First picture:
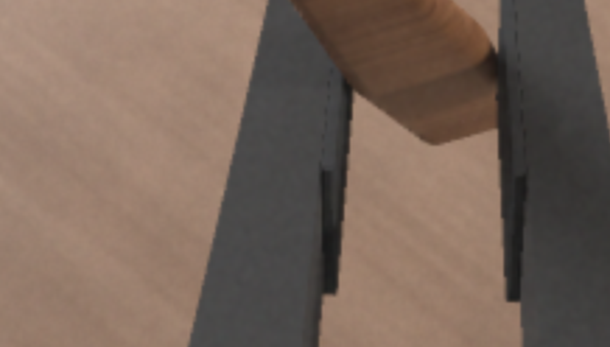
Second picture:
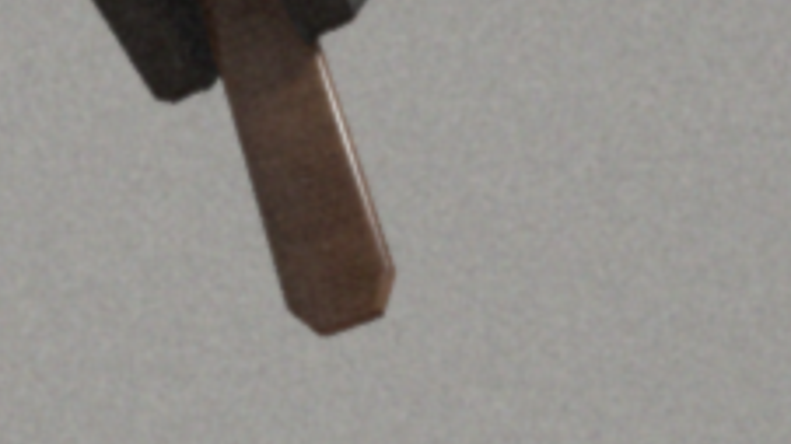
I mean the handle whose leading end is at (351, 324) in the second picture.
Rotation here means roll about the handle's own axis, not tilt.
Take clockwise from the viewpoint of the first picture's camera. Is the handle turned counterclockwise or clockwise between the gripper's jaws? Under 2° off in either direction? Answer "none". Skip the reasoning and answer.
counterclockwise
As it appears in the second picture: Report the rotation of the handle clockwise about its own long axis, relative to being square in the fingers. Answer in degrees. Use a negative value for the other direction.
16.5
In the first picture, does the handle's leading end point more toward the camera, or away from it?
away
